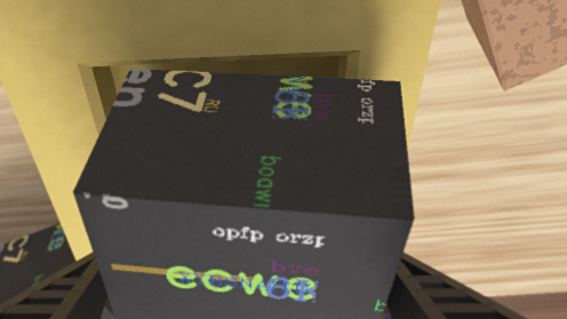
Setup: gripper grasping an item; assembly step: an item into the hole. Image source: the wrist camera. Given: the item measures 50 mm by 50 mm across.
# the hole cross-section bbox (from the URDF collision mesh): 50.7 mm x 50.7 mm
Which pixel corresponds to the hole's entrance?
x=225, y=168
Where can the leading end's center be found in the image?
x=259, y=176
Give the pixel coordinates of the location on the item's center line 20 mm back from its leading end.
x=248, y=244
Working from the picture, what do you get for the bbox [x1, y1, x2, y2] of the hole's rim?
[89, 60, 348, 245]
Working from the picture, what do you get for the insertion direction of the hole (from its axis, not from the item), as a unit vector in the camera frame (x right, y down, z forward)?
[0.06, -0.75, 0.66]
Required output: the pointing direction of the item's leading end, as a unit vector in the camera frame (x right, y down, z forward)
[0.15, -0.76, 0.63]
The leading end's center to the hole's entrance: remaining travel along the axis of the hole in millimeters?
4.7 mm
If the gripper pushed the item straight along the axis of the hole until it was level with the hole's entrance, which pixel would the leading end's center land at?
x=259, y=162
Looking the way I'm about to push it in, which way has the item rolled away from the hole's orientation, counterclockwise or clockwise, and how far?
Clockwise, 2°.
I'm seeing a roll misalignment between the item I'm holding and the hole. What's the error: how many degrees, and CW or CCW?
2° CW
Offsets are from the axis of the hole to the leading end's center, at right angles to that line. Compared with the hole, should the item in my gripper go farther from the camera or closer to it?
It should go farther from the camera.
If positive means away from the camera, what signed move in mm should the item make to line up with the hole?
+2.2 mm
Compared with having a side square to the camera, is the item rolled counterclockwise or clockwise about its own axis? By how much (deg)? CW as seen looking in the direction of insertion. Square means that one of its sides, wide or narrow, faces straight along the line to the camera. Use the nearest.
counterclockwise, 6°
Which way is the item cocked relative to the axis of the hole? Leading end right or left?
right
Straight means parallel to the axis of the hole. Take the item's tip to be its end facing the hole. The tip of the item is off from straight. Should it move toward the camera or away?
away
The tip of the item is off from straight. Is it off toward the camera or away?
toward
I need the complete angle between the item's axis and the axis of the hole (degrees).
5°
